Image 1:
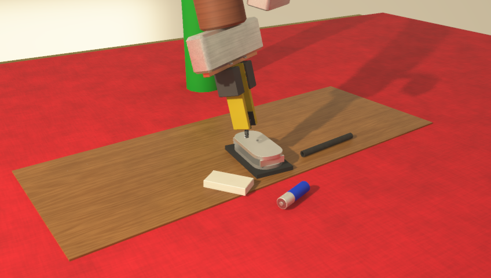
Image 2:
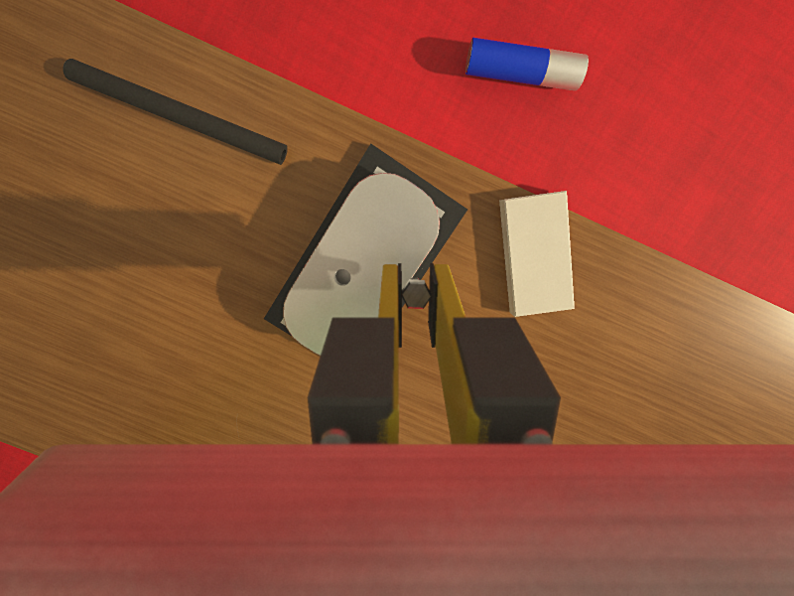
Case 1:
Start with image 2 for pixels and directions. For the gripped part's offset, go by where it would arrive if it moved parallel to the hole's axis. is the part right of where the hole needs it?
yes

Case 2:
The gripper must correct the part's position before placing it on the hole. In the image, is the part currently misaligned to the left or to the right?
To the right
